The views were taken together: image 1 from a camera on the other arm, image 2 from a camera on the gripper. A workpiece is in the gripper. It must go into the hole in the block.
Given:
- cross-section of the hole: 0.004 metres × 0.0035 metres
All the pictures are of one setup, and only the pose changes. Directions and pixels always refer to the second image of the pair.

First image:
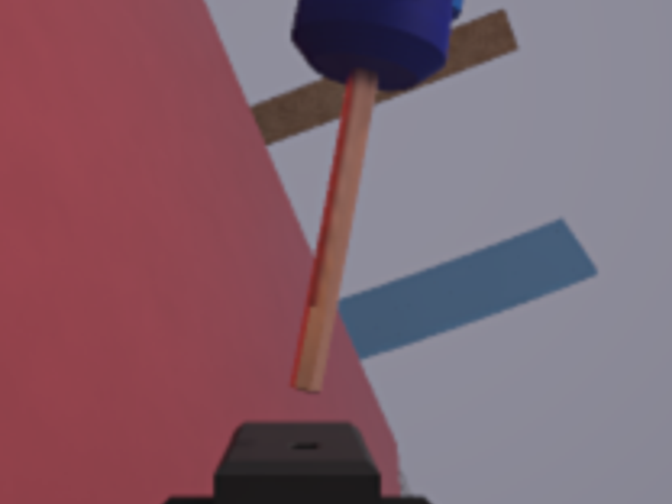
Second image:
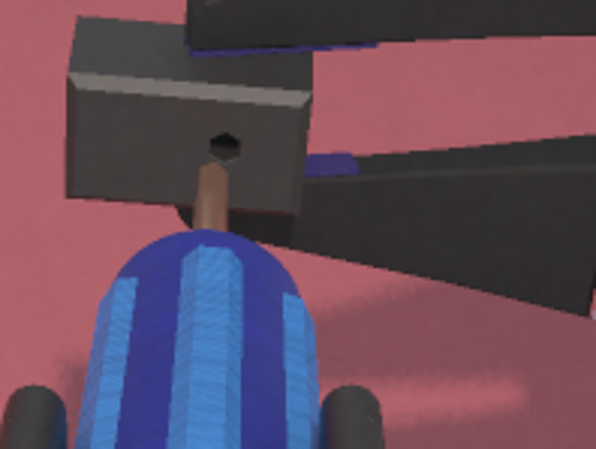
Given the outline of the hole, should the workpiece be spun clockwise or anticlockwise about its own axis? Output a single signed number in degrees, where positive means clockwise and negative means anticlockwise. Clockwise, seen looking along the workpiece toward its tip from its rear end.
-9

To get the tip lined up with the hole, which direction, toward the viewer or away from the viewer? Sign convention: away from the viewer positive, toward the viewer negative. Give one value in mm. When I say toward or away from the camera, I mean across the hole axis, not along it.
0

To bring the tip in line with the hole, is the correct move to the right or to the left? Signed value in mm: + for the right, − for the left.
1
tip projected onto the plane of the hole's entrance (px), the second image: x=214, y=147
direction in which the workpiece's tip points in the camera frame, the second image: [0.00, -0.48, 0.88]

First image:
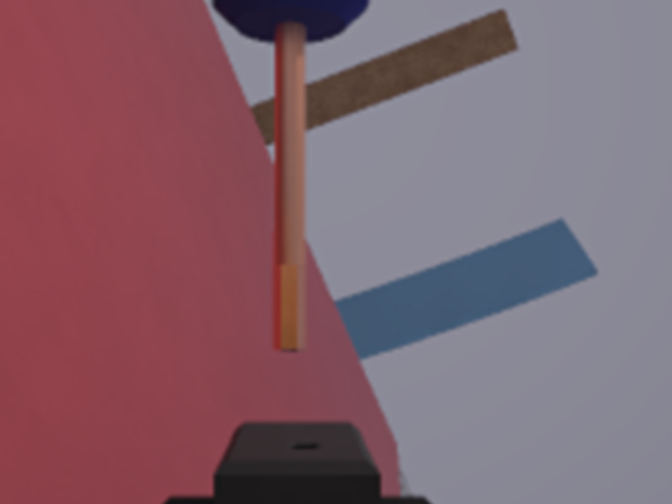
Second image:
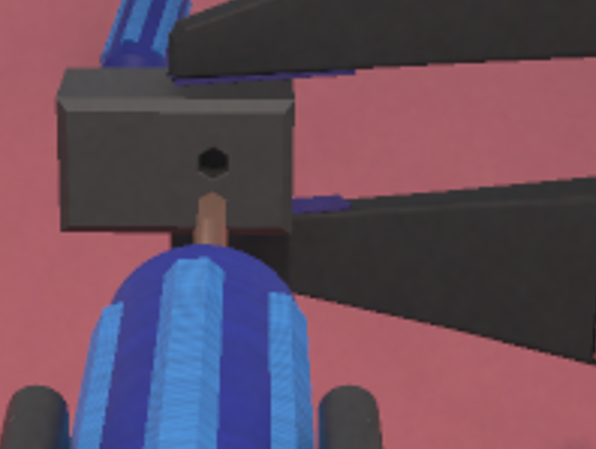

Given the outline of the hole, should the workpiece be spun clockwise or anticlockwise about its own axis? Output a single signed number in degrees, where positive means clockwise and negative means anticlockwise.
-3

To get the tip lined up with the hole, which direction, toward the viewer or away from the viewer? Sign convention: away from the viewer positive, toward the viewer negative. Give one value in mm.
-2

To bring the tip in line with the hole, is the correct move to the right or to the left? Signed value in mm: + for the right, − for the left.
0
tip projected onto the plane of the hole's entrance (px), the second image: x=214, y=177
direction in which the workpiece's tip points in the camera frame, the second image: [0.00, -0.44, 0.90]

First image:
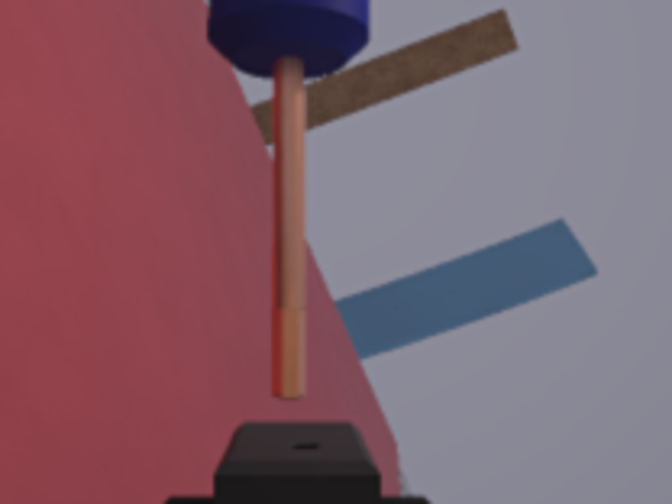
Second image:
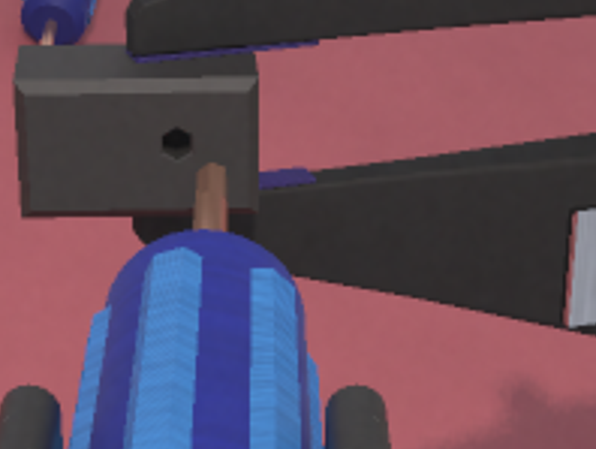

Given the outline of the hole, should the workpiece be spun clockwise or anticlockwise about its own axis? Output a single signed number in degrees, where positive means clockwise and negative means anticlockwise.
8

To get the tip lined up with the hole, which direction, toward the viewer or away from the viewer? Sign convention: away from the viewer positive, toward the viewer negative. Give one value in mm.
-2

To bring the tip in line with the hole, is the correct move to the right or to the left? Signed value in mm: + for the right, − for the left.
-4
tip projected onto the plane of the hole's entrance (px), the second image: x=210, y=158
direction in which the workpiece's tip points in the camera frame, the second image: [0.00, -0.48, 0.88]

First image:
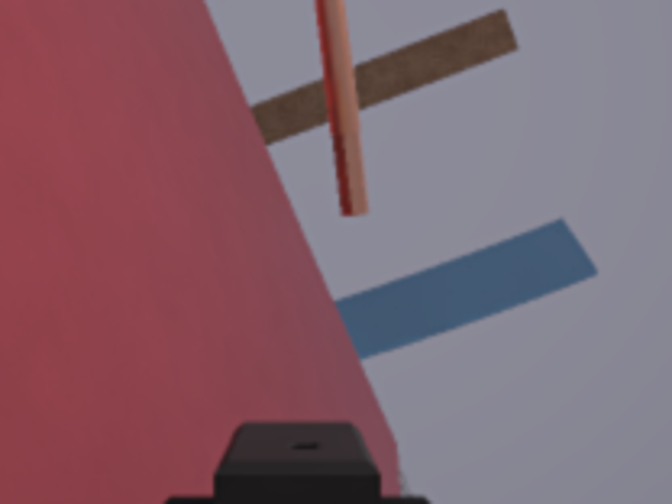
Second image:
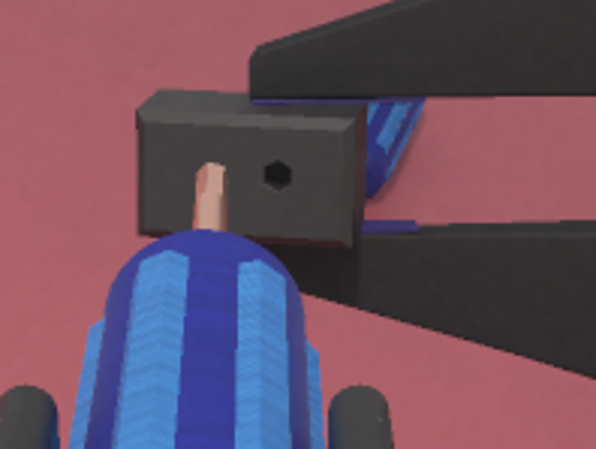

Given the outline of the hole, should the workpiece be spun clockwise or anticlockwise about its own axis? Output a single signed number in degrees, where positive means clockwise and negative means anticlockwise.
16

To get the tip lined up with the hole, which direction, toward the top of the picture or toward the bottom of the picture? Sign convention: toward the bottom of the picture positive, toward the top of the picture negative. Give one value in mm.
6

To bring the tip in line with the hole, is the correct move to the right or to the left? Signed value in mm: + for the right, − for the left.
3
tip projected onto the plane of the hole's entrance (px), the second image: x=252, y=127
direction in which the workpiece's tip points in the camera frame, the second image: [0.00, -0.48, 0.88]

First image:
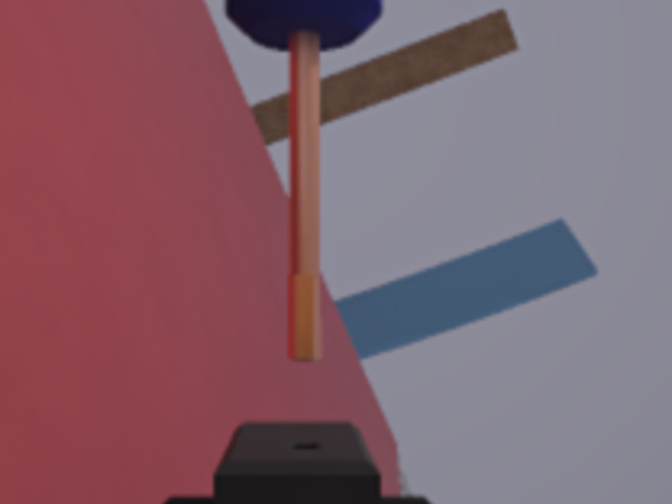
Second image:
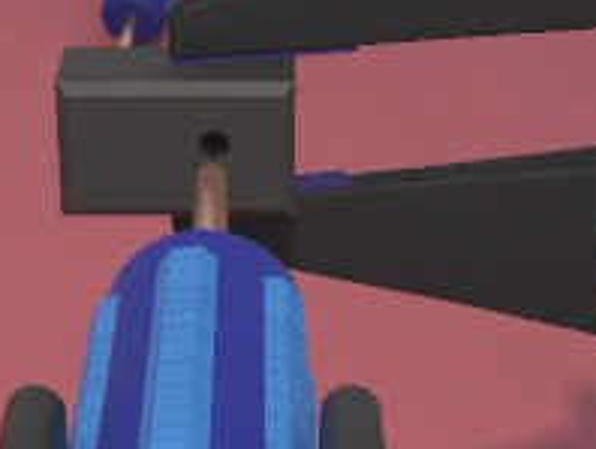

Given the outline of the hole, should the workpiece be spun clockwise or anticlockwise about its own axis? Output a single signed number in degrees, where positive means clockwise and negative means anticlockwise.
0

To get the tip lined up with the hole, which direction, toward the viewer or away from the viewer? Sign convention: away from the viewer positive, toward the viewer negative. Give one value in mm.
0

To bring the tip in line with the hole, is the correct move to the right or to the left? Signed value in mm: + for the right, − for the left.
0
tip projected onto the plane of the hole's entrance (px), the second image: x=214, y=147
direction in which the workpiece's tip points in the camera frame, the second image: [0.00, -0.48, 0.88]
